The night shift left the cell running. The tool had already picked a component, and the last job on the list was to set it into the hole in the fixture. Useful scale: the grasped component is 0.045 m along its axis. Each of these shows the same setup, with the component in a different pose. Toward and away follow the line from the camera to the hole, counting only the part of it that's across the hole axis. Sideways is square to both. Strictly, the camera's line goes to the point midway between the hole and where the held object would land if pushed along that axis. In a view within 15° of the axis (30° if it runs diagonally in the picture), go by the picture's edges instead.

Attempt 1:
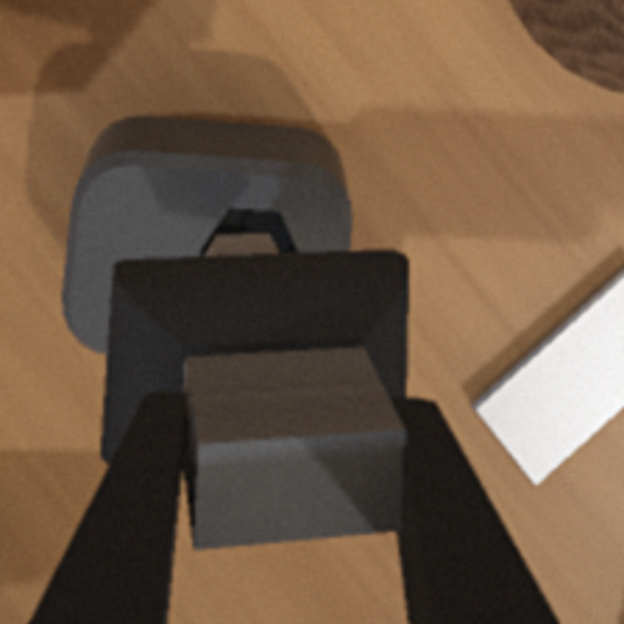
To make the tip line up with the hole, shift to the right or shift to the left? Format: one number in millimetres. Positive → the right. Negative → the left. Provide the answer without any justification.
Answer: 1.4
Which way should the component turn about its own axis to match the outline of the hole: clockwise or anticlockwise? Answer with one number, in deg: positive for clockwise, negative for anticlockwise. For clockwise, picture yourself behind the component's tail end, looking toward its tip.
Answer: 2
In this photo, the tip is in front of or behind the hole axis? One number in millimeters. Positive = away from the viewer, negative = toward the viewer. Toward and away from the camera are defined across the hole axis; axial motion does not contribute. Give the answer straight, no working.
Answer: -1.8
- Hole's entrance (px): (250, 255)

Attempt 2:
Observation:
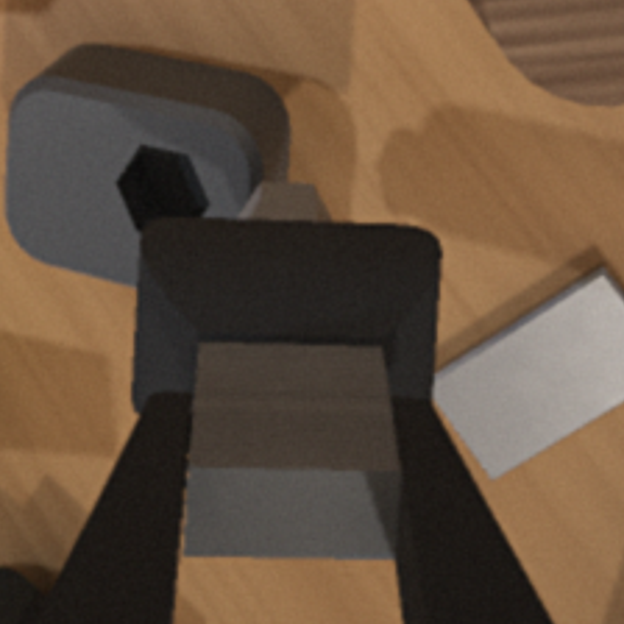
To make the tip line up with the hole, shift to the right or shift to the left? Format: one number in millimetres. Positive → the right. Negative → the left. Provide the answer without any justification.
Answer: -16.6
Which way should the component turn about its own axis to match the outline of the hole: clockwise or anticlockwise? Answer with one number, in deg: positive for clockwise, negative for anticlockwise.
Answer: 0
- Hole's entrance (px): (162, 193)

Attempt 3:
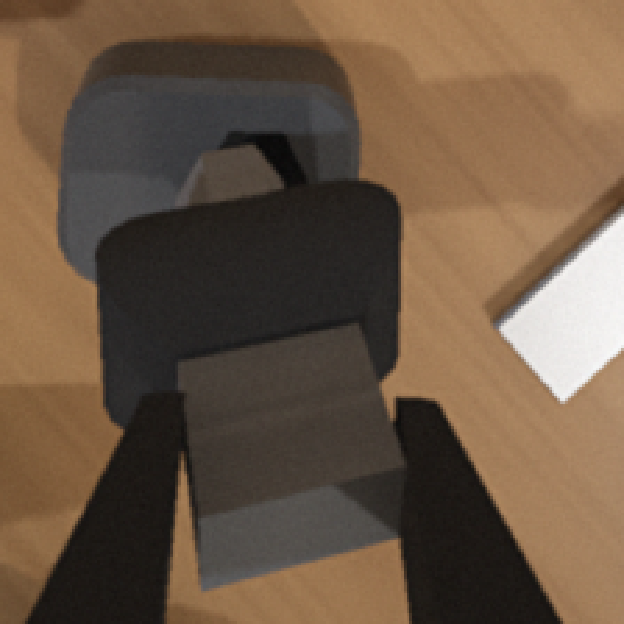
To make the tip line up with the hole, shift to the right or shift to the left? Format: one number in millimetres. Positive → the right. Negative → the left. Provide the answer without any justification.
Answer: 3.5
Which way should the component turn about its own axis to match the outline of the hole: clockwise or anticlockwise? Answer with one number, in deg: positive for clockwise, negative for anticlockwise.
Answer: 5
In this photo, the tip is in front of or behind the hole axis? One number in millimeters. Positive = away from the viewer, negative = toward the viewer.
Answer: -0.1
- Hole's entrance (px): (254, 179)

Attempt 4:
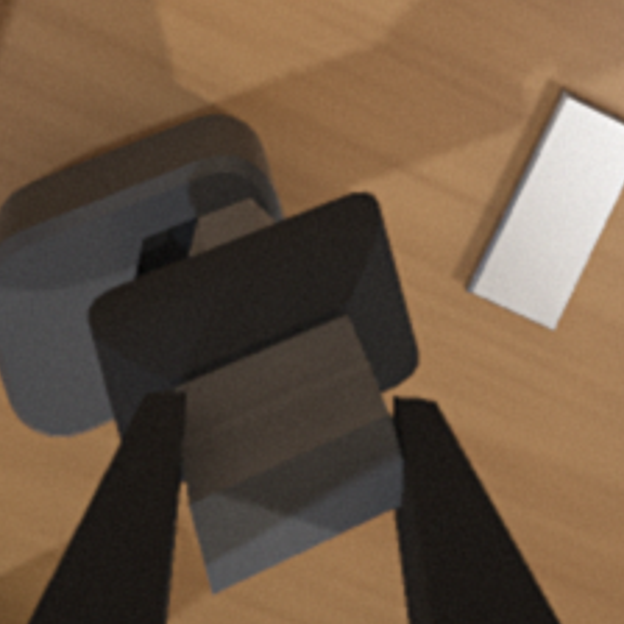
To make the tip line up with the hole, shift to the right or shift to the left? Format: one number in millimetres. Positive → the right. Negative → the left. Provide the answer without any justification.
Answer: -7.3
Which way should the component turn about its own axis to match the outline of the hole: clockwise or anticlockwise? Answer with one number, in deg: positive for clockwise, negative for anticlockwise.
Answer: -3
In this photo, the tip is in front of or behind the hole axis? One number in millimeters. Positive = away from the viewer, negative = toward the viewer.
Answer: -1.9
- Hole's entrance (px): (184, 272)

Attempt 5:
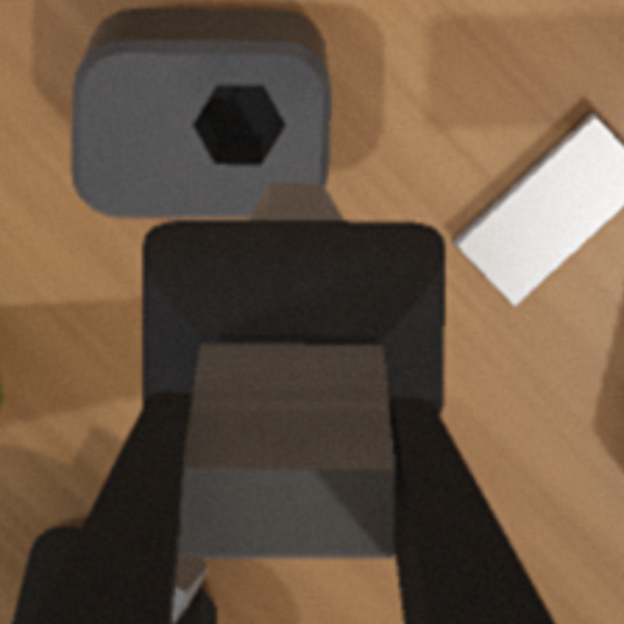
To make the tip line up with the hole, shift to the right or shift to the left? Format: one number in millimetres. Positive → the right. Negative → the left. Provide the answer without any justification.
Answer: -8.6
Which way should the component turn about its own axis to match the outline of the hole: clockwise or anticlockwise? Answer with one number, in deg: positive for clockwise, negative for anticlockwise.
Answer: 1
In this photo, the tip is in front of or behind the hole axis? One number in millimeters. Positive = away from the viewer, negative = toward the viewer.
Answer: 2.1
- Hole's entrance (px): (239, 125)

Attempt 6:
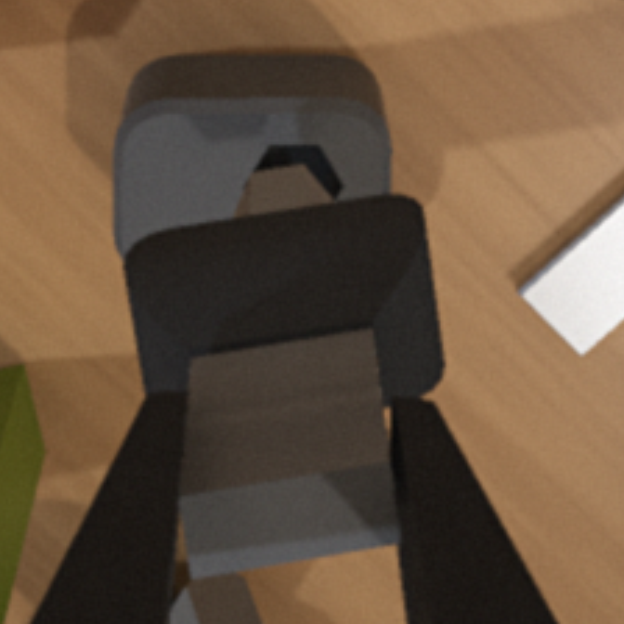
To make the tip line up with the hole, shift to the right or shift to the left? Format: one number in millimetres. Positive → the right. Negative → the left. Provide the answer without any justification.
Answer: 1.5
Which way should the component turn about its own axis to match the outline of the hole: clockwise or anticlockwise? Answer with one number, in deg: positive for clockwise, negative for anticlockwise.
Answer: 9
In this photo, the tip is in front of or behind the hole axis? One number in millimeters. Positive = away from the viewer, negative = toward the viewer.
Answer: -4.2
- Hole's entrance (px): (293, 186)

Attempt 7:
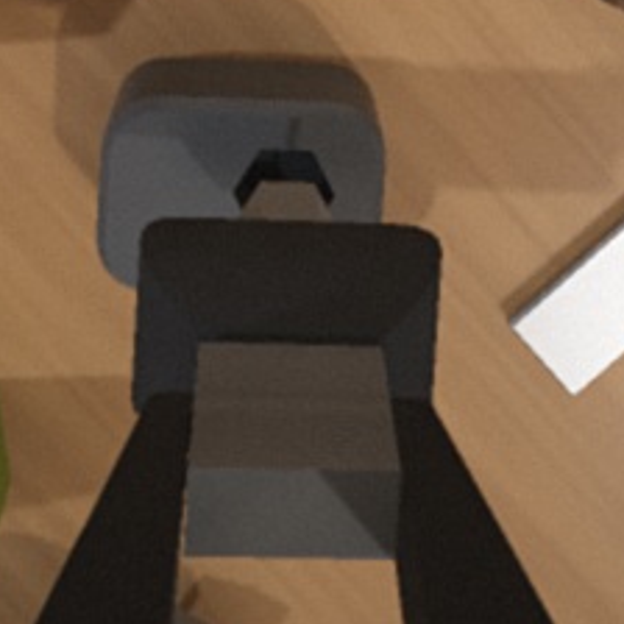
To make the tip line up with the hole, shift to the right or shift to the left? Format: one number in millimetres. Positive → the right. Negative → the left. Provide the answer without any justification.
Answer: 0.0
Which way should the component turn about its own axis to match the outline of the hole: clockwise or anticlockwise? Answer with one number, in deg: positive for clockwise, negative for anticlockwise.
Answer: 0
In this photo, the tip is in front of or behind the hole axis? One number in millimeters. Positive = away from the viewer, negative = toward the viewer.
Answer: 0.0
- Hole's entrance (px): (283, 194)

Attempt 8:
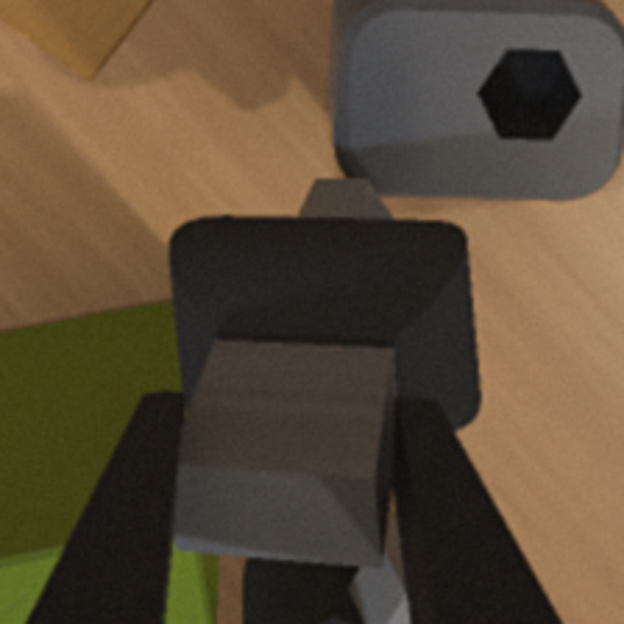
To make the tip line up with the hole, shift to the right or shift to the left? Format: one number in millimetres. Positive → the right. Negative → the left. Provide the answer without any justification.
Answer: 29.6
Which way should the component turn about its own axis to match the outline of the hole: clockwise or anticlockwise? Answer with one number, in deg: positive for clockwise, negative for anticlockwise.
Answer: 9
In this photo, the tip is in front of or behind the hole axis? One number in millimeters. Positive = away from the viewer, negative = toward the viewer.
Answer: 7.5
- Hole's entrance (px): (529, 94)
